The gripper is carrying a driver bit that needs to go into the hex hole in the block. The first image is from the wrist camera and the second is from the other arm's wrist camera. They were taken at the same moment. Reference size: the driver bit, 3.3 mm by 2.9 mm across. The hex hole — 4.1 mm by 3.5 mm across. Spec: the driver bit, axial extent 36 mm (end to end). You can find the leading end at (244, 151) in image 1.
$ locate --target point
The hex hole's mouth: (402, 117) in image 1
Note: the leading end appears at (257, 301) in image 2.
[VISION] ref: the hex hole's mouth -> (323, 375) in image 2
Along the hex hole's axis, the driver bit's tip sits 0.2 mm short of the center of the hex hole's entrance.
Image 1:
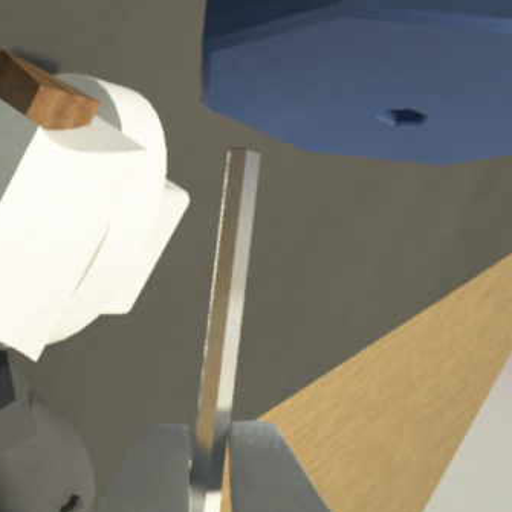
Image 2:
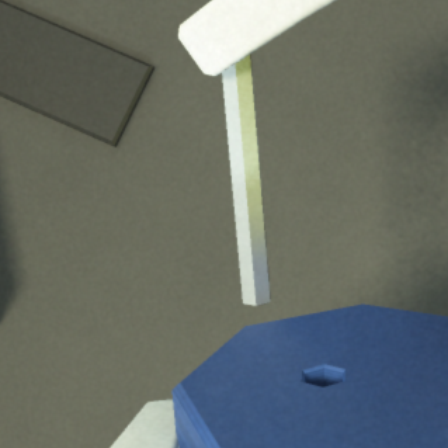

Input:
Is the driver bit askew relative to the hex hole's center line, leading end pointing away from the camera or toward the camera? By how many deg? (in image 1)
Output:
Toward, 2 degrees

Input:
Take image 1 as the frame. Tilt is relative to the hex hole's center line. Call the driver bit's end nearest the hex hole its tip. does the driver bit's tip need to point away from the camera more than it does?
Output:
yes

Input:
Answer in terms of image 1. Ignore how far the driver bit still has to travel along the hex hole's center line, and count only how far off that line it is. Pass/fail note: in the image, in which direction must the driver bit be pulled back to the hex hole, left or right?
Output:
Right

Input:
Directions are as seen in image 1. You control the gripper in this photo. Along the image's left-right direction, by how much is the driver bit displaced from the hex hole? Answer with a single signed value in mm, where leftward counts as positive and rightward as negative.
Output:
+13.7 mm

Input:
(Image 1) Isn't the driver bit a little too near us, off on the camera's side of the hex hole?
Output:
No

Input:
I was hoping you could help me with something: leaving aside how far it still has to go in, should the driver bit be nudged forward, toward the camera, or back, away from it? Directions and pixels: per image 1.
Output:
forward

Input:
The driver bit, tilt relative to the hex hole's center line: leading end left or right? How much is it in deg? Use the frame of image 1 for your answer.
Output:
Right, 1 degree

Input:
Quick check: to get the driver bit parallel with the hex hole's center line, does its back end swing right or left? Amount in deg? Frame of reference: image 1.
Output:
Right, 1 degree
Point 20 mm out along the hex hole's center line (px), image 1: (383, 350)
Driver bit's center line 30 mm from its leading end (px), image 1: (207, 468)
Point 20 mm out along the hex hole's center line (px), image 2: (316, 169)
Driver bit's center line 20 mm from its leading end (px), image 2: (241, 116)
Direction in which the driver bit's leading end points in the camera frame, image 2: [0.04, 0.93, 0.36]
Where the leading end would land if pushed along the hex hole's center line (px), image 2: (257, 303)
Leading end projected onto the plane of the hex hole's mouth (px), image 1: (244, 149)

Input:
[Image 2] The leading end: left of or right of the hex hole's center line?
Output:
Left

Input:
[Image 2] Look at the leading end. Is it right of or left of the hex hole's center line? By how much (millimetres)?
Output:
Left, 6.2 mm

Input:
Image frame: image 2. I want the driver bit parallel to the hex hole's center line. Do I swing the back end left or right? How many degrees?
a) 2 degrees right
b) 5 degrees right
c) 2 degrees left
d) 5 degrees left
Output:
a

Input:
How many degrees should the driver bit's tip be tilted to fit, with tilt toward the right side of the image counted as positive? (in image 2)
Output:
-2°
